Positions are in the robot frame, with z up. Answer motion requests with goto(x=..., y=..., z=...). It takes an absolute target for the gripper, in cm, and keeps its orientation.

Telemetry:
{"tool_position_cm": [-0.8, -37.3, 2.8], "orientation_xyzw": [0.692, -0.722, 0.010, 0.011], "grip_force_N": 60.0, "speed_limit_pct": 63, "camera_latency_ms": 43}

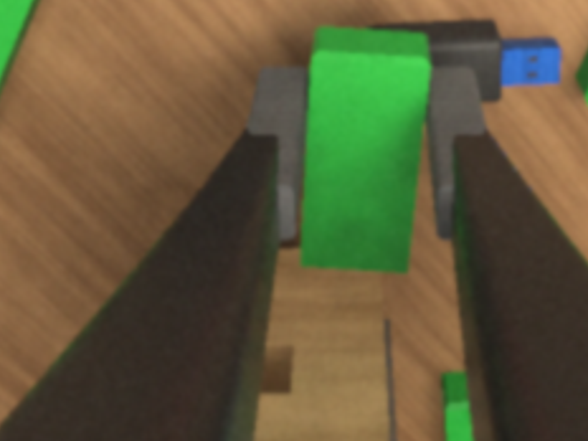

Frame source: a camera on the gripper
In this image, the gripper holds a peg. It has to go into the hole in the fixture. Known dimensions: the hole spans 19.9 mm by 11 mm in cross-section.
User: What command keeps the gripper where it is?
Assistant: goto(x=-0.8, y=-37.3, z=2.8)
